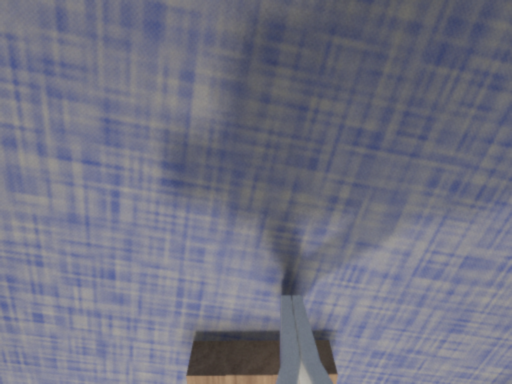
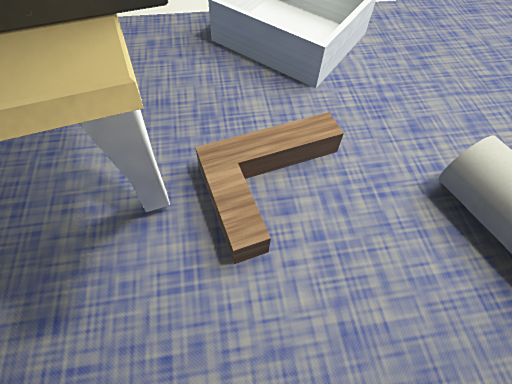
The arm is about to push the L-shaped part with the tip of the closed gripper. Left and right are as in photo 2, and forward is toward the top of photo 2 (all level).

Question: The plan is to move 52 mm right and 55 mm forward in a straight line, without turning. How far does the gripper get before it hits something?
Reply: About 24 mm
